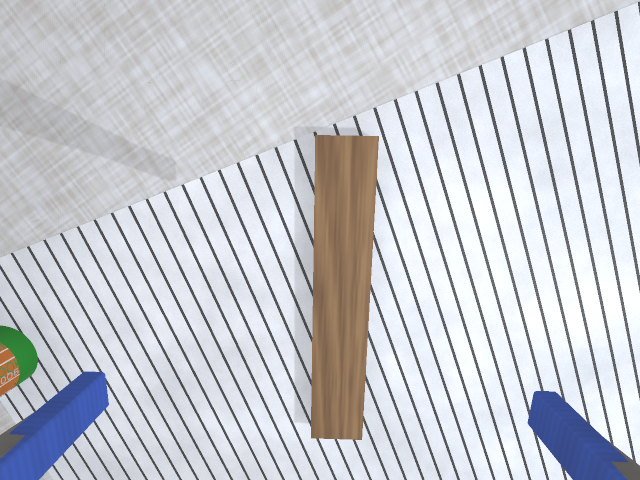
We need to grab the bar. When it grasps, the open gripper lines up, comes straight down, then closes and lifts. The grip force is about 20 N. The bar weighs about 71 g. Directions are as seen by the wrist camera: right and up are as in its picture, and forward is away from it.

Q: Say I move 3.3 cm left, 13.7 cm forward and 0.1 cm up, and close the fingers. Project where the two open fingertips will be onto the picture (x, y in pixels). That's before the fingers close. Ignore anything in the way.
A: (193, 294) and (350, 301)

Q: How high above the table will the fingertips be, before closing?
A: 0.8 cm

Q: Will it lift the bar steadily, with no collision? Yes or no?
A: No

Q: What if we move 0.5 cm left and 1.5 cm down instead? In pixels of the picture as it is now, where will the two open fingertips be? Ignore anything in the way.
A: (88, 446) and (508, 465)

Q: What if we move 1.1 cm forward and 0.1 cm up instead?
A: (134, 367) and (503, 383)

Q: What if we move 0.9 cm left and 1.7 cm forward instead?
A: (115, 364) and (464, 379)
